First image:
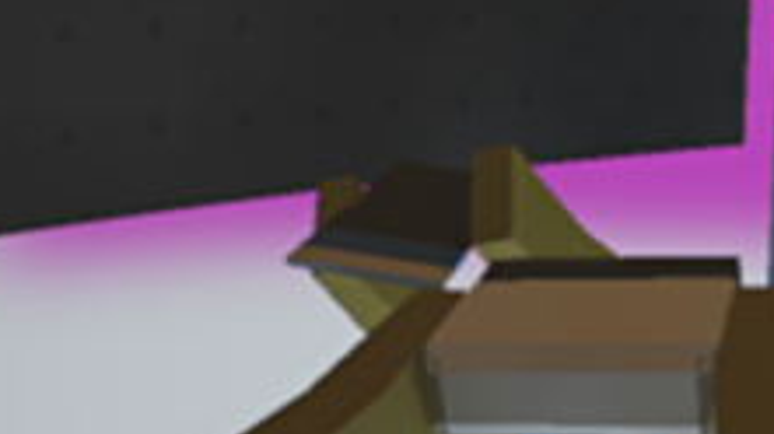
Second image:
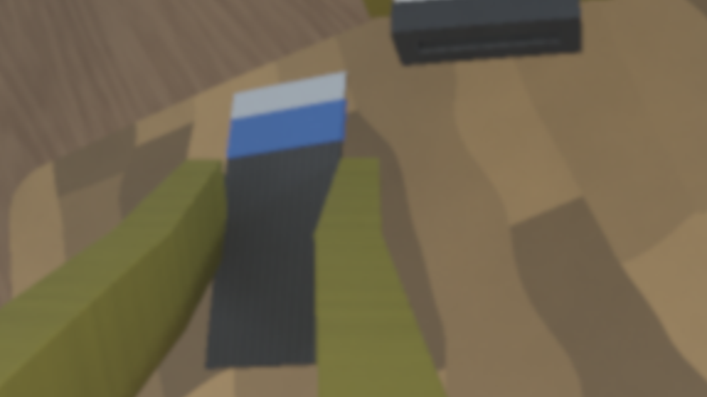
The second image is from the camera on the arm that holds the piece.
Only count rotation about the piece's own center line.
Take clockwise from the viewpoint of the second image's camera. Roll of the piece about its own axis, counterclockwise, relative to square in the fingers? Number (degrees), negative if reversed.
19

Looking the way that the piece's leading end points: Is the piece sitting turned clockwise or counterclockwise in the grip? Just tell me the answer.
Counterclockwise

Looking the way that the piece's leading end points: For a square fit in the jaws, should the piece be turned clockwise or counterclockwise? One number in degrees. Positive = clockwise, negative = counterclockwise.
19

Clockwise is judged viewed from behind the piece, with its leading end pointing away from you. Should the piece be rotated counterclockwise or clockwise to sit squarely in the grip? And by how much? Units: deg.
Clockwise, 19°

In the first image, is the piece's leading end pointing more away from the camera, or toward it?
Toward
